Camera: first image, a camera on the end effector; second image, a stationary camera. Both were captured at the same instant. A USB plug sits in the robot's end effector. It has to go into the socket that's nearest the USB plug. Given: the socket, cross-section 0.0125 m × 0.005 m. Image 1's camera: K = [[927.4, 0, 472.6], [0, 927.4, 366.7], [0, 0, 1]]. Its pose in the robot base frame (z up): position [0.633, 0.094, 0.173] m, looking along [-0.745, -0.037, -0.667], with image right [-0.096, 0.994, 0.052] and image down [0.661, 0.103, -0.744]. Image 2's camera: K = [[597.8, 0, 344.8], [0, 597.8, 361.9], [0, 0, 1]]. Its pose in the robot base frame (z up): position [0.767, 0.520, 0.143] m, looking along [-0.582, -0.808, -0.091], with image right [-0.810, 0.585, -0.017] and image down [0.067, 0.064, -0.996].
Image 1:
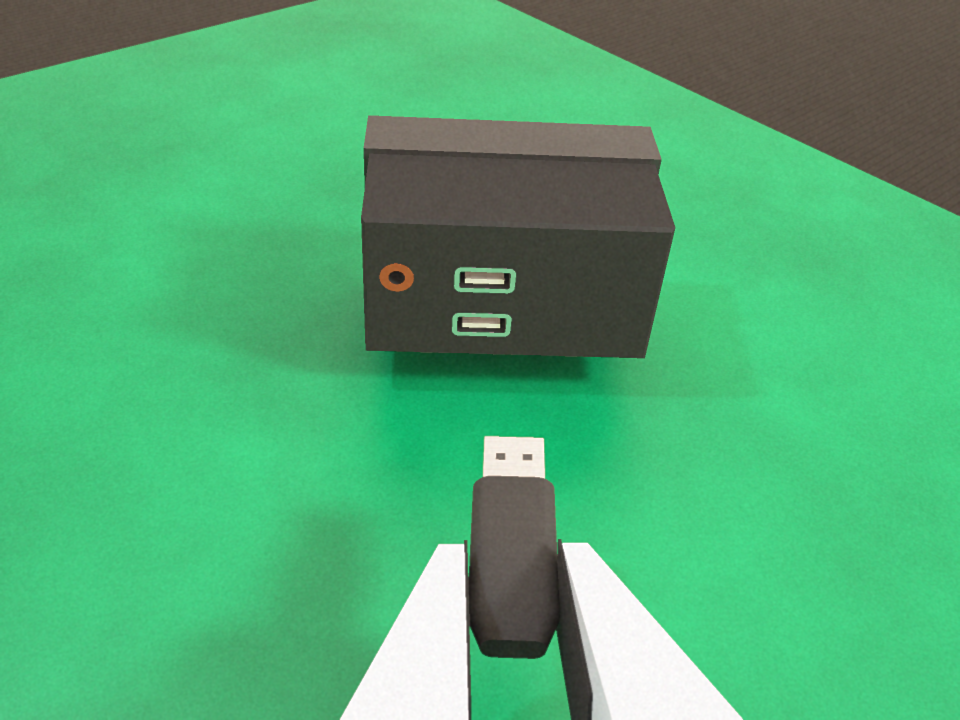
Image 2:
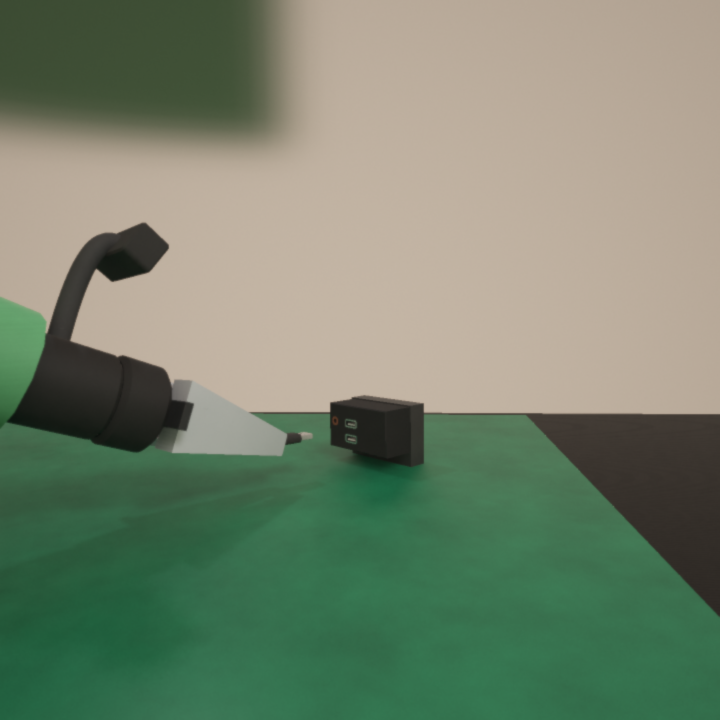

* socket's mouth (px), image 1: [484, 280]
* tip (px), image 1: [513, 444]
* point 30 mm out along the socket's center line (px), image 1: [488, 361]
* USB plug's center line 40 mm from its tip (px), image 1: [513, 612]
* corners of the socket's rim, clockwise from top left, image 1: [459, 271], [511, 272], [509, 289], [458, 287]
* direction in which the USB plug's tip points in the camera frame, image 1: [0.03, -0.65, 0.76]
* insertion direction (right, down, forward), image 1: [-0.02, -0.67, 0.74]
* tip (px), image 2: [308, 435]
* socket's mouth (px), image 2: [350, 423]
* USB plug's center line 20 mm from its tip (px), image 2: [288, 438]
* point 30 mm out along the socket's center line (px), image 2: [325, 428]
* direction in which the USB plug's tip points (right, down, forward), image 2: [0.77, -0.06, 0.63]
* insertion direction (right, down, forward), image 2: [0.74, -0.07, 0.67]
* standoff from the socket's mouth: 53.2 mm
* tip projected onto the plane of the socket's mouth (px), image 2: [354, 426]
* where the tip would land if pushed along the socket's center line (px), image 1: [502, 286]

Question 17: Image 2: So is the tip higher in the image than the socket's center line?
no

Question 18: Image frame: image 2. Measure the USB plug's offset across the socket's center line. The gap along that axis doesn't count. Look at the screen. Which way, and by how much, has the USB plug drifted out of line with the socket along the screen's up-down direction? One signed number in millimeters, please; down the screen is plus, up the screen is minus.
+2.7 mm

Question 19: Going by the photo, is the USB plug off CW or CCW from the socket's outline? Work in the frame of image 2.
It's off 2.7° CCW.

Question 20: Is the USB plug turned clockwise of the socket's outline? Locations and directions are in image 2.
No.

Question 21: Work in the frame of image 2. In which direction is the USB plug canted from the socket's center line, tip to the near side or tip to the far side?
near side

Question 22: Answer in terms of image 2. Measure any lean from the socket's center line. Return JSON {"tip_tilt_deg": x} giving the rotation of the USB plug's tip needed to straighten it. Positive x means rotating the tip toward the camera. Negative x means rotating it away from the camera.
{"tip_tilt_deg": -2.7}

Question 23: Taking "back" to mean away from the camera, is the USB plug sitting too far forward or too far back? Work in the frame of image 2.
too far forward
